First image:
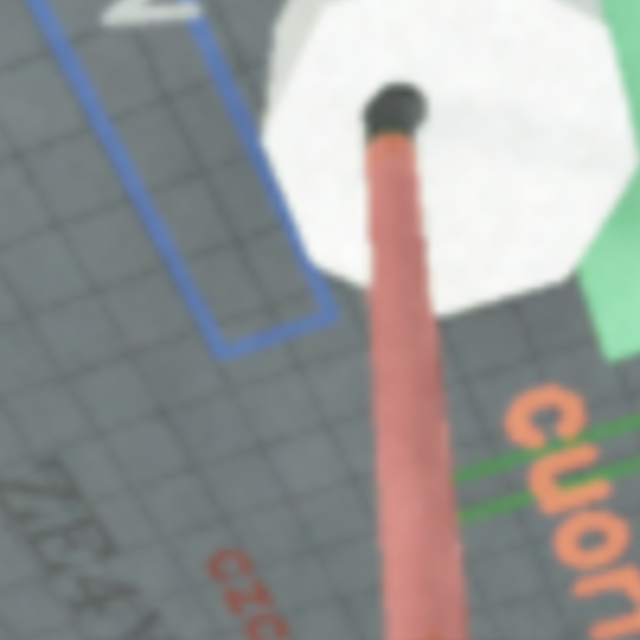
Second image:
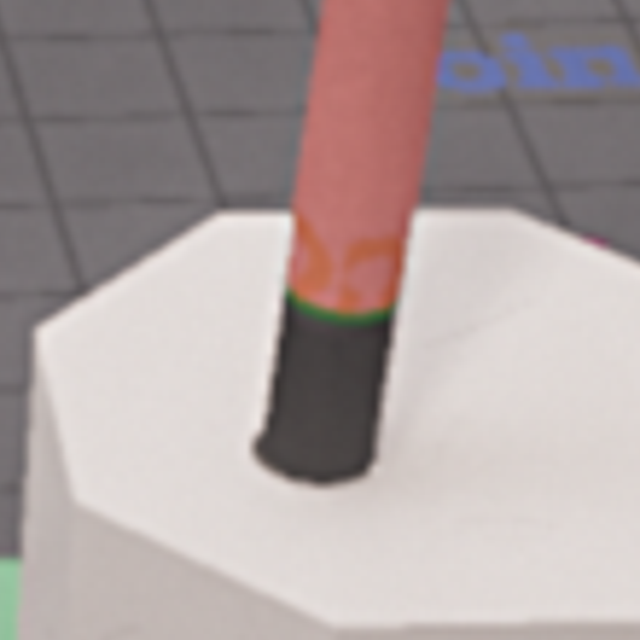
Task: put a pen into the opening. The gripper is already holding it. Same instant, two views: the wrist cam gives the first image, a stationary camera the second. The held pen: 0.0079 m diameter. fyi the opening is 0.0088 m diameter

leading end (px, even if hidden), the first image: (386, 111)
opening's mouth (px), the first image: (400, 107)
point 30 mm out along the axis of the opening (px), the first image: (403, 206)
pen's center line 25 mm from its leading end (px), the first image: (393, 199)
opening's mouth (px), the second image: (314, 451)
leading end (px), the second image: (315, 464)
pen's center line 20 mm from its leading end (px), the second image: (355, 205)
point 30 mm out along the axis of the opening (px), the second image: (352, 62)
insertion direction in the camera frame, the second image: [-0.05, 0.84, 0.55]
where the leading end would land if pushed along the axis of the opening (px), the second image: (315, 467)
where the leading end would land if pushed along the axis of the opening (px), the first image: (386, 110)

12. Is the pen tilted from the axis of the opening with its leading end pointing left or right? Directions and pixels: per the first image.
left

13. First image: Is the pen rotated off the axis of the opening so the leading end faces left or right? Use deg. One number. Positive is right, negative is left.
-2

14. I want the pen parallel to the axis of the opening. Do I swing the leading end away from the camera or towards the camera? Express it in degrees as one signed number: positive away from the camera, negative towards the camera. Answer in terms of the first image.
3

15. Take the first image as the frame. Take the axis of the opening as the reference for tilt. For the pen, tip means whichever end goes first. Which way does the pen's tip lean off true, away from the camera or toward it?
Toward
